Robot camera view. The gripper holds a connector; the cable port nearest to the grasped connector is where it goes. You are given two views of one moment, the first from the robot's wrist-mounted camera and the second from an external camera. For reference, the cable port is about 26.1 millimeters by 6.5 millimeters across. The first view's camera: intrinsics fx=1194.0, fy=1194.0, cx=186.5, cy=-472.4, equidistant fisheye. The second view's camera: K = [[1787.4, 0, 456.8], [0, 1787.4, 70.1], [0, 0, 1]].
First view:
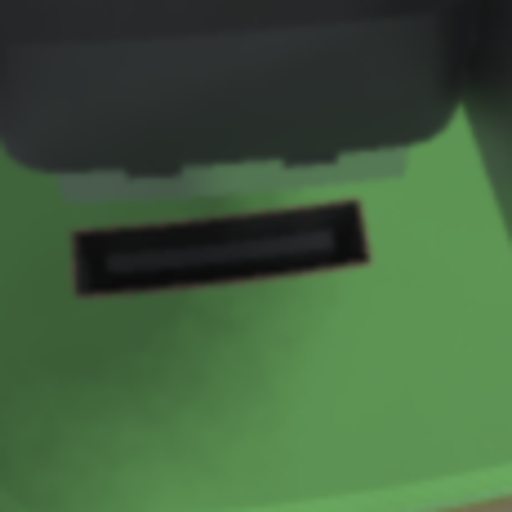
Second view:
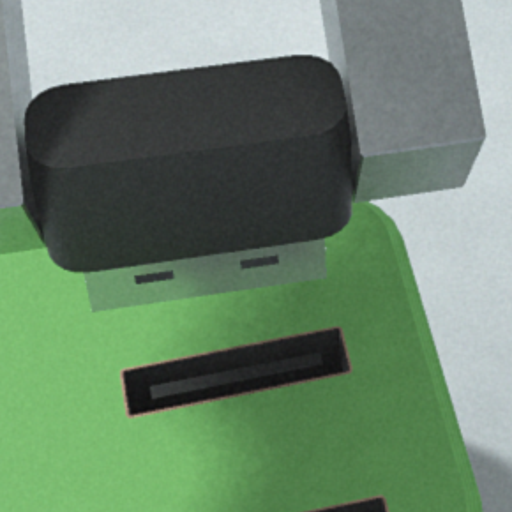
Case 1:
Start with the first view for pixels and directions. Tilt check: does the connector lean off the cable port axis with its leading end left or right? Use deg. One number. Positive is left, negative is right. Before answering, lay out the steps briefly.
Leading end at [232, 162]
20 mm back along its center line: [220, 29]
If it were straight, that would be at [224, 43]
The difference has a component of 2.4 px left
At about 16.0 px/mm, that's 2.4 / 16.0 = 0.2 mm
Its back end leans asin(0.2 / 20) = 1° that way, so its leading end points right
Final answer: -1
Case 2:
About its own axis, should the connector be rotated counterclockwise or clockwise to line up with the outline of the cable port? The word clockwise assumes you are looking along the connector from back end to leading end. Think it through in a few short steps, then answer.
Across its leading end, its midline runs from [66, 170] to [398, 145]
Matched to the cable port, that would run from [66, 178] to [397, 138]
So it's rolled about 3° clockwise
Final answer: counterclockwise
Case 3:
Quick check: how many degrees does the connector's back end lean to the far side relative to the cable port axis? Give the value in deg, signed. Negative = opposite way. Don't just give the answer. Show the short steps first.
If it were straight, the connector would be seen about 22° from end-on
It's seen about 25° from end-on
Its back end leans 25 - 22 = 3° to the far side, so its leading end points to the near side
Final answer: +3
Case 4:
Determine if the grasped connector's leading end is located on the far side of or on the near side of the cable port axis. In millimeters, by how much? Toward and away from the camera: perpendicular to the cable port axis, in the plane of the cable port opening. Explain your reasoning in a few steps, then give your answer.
The first view: leading end at [232, 162], cable port at [219, 250]
The second view: leading end at [207, 274], cable port at [236, 371]
Let g be the gap along the axis, d the offset away from the first view's camera, and s the offset to the right in the first view
s ≈ 1.7 mm
In the first view it looks 6.9 mm out along the axis: 0.31 g + 0.95 d - 0.02 s = 6.9
In the second view it looks 10.8 mm out along the axis: 0.57 g - 0.82 d - 0.02 s = 10.8
Solving: g = 20.1 mm, d = 0.7 mm
Final answer: far side, 0.7 mm
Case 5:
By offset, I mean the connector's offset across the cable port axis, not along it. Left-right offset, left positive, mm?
-1.7 mm
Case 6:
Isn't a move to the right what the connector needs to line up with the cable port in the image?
No
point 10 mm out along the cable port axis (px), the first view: [215, 214]
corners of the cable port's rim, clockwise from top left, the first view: [72, 231], [358, 199], [370, 262], [76, 296]
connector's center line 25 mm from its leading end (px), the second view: [188, 129]
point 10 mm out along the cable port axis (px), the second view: [229, 320]
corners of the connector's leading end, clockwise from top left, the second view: [88, 270], [319, 237], [326, 279], [92, 313]
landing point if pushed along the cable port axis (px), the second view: [222, 378]
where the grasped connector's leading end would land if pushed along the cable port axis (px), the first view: [238, 241]
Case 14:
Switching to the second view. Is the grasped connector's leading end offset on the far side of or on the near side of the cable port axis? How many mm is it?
near side, 0.7 mm
